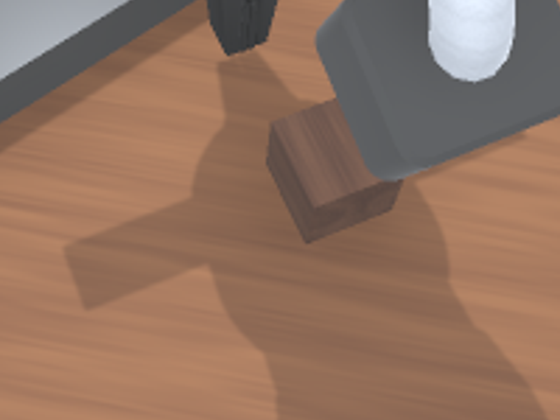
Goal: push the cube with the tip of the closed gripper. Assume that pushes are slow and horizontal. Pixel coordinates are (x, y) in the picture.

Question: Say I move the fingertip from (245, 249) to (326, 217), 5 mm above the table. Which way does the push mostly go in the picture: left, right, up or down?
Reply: right

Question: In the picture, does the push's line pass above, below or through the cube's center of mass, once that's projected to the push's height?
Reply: Below it

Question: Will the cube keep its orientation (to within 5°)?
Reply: No.
